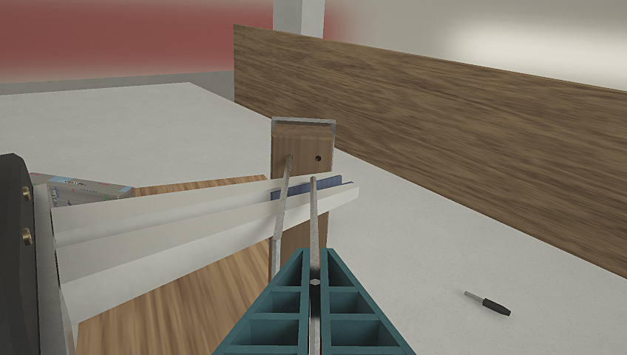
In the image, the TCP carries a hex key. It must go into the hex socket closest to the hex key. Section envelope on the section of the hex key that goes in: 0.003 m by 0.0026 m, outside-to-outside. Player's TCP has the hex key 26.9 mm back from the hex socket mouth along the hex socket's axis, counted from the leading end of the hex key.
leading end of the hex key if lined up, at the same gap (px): (318, 179)
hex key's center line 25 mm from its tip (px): (313, 200)
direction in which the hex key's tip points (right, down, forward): [-0.01, -0.33, 0.94]
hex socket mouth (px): (318, 158)
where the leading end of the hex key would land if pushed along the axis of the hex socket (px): (313, 158)
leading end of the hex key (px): (313, 178)
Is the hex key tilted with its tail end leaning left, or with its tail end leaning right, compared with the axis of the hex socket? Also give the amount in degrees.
0°
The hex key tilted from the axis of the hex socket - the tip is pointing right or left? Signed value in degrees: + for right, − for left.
0
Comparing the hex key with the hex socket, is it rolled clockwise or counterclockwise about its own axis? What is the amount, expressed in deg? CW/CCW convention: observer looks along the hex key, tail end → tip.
Hard to tell from this view: somewhere between 27° clockwise and 14° counterclockwise. I'd look again from closer, or from another side.
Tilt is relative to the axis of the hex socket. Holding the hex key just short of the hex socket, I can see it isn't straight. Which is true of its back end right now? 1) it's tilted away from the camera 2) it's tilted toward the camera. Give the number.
2
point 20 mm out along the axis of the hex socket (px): (318, 173)
